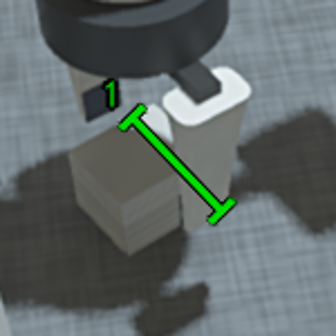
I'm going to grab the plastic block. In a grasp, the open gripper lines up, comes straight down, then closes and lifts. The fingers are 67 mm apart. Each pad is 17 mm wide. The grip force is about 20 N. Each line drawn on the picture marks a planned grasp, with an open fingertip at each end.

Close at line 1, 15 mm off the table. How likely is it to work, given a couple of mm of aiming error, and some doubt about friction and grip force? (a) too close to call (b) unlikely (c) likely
c
